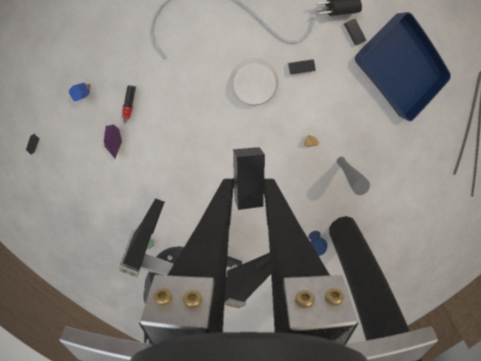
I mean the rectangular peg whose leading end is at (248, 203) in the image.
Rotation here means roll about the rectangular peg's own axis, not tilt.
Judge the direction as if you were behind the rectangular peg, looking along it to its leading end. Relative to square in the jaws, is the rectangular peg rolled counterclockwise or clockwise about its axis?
counterclockwise
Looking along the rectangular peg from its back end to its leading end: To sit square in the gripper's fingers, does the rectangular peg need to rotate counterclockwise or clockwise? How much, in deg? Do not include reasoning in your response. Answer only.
clockwise, 13°
